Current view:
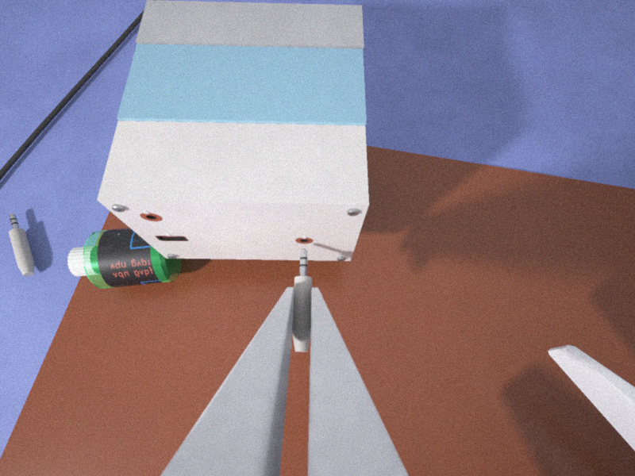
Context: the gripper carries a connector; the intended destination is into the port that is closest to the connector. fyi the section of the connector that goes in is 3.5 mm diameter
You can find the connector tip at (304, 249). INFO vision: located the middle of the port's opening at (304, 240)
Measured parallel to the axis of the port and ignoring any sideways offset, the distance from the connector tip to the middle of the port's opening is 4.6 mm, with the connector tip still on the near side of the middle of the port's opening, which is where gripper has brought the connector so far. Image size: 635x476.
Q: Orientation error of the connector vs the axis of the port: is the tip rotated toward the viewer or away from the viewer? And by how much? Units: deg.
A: 0.0°
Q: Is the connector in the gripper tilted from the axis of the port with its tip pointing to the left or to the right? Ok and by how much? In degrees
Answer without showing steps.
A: 0.0°
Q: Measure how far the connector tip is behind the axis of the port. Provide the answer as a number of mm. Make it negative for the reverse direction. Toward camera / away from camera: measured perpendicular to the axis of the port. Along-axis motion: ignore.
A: 0.0
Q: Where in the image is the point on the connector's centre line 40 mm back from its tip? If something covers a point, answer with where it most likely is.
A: (301, 336)
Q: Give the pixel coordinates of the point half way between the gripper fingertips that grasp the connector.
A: (302, 301)
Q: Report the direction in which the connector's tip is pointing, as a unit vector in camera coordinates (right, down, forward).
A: [0.01, -0.93, 0.37]
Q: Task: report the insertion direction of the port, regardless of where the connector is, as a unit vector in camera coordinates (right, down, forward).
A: [0.01, -0.93, 0.37]
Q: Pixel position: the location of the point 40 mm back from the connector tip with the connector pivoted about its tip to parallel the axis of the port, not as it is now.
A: (301, 336)
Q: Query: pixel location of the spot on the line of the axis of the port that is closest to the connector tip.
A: (304, 249)
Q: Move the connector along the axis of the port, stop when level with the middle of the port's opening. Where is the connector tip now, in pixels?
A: (304, 240)
